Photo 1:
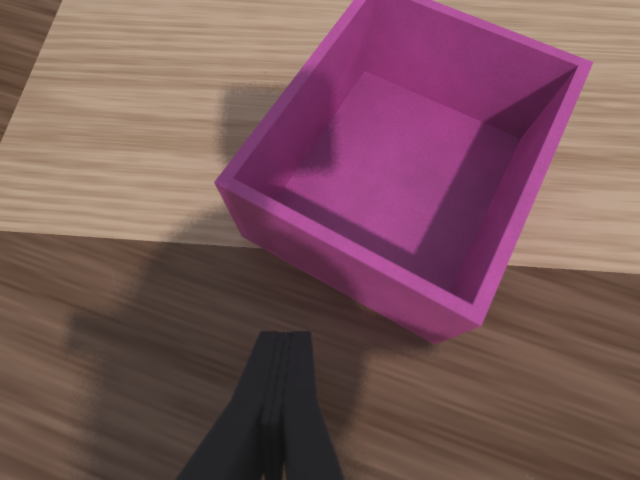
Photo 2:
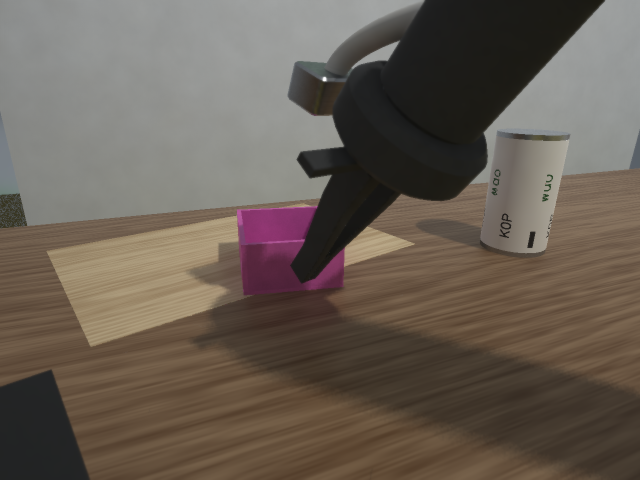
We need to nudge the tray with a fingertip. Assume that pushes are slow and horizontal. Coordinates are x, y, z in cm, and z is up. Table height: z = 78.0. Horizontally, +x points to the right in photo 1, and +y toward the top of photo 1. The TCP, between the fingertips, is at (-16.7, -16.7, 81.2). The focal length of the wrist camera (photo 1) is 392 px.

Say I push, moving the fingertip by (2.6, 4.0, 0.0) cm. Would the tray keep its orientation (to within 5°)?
Yes.

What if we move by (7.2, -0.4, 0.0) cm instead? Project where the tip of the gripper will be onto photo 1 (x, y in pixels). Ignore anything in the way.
(547, 370)

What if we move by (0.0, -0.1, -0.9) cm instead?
(288, 362)

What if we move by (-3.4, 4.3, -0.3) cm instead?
(186, 223)

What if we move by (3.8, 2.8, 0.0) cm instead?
(413, 262)

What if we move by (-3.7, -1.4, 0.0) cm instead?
(147, 410)

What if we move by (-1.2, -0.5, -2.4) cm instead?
(256, 379)
